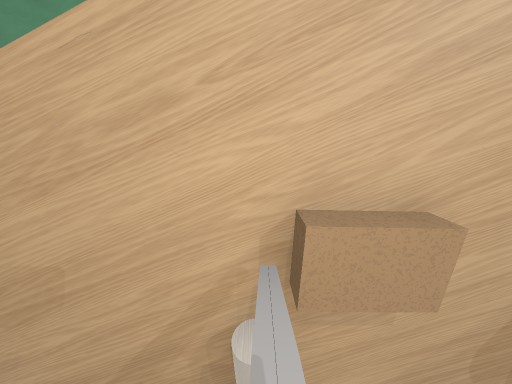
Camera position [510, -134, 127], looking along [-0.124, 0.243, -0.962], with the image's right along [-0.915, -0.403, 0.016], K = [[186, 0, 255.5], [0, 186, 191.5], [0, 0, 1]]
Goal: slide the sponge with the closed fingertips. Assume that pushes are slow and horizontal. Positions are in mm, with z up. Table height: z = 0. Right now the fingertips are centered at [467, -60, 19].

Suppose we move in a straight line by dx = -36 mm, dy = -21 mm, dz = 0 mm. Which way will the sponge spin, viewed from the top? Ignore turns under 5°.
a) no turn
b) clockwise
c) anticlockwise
a
